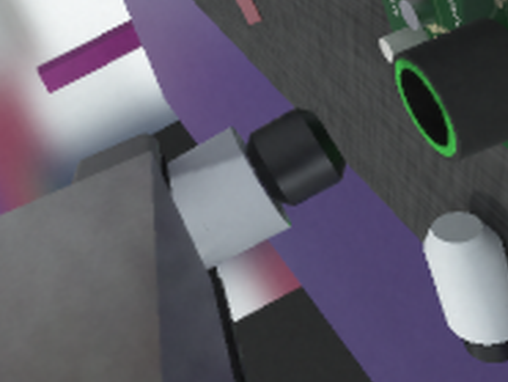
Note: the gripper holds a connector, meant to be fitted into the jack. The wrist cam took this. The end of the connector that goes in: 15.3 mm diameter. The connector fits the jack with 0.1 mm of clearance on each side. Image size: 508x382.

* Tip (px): (329, 137)

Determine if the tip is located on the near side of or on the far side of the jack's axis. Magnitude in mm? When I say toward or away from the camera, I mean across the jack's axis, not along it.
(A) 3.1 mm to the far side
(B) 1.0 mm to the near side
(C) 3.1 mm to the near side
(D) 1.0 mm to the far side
C

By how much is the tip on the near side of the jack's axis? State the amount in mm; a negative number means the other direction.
3.1

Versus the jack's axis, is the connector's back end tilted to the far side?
Yes

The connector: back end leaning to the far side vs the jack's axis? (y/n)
Yes
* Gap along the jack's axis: 17.6 mm
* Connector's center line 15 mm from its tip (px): (256, 177)
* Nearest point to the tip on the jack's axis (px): (330, 145)
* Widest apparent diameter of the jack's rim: 89 px
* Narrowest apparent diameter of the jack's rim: 27 px
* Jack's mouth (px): (423, 107)
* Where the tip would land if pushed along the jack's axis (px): (424, 97)
